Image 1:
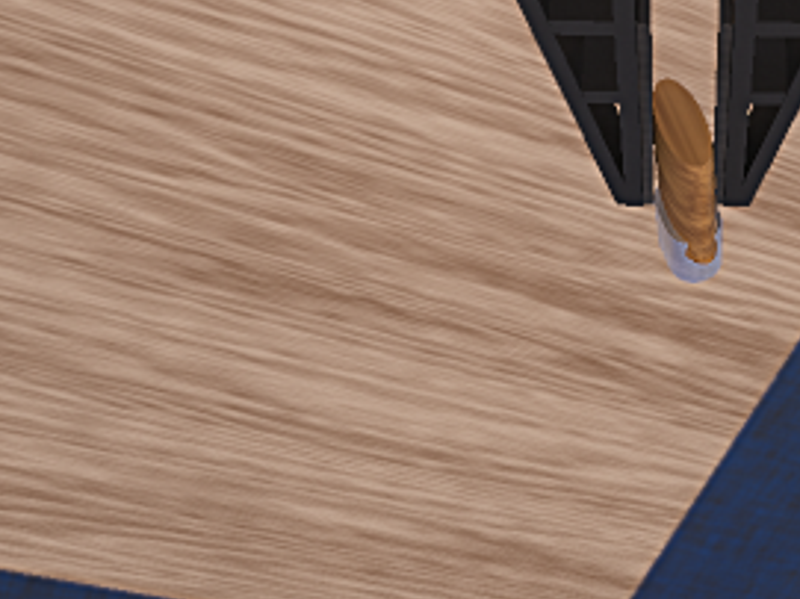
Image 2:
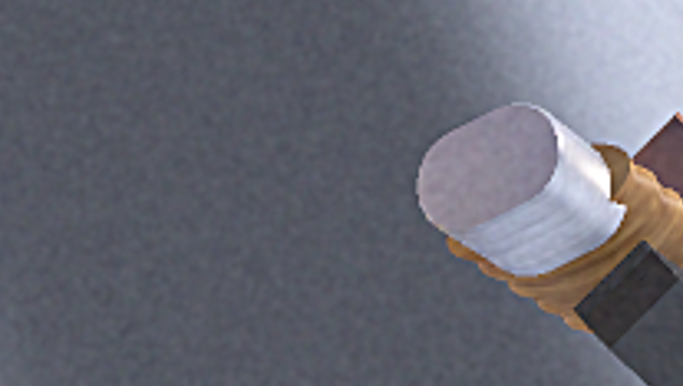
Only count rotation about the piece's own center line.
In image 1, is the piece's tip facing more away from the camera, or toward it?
Away
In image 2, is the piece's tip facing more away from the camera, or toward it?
Toward
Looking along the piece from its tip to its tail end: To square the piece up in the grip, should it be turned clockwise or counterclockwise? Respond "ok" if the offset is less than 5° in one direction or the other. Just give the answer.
Counterclockwise
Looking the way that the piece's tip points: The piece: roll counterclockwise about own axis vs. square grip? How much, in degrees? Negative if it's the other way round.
21
